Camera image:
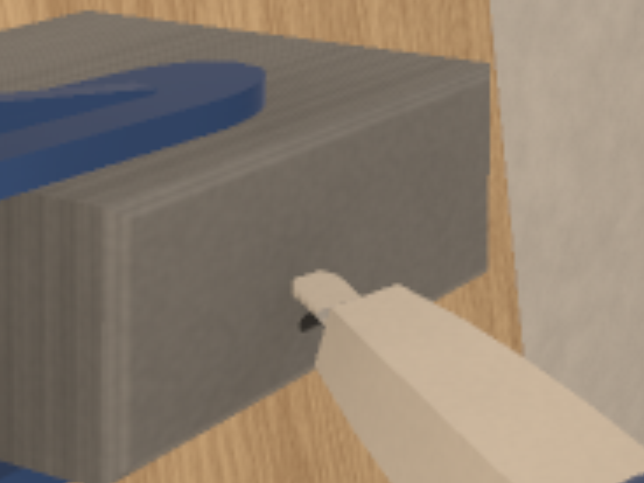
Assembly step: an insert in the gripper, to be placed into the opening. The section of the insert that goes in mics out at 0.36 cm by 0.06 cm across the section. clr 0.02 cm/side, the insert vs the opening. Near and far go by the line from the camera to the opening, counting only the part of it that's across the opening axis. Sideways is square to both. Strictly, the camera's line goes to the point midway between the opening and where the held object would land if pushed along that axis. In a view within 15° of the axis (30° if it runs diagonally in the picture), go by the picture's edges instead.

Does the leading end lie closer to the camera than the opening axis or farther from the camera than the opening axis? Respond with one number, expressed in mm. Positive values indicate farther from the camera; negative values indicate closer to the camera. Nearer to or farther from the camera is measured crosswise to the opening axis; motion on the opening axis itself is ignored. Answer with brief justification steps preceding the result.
Leading end at [307, 276], opening at [324, 313]
Gap along the axis ≈ 0.4 mm
Pushed straight in, it lands at [303, 276]
Its miss has a component of 34.7 px closer to the camera
Scale that way ≈ 9.82 px/mm
Offset = 34.7 / 9.82 = 3.5 mm
=> -3.5
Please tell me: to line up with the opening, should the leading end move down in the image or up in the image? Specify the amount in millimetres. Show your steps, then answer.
Leading end at [307, 276], opening at [324, 313]
Gap along the axis ≈ 0.4 mm
Pushed straight in, it lands at [303, 276]
Its miss has a component of 32.9 px up in the image
Scale that way ≈ 15.28 px/mm
Offset = 32.9 / 15.28 = 2.2 mm
=> Down, 2.2 mm
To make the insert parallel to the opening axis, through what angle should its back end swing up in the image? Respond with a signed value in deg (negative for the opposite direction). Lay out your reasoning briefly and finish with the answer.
Leading end at [307, 276]
20 mm back along its center line: [461, 421]
If it were straight, that would be at [514, 320]
The difference has a component of 111.6 px down in the image
At about 16.76 px/mm, that's 111.6 / 16.76 = 6.7 mm
Its back end leans asin(6.7 / 20) = 20° that way, so its leading end points up in the image
=> 20
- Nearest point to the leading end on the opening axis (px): [327, 314]
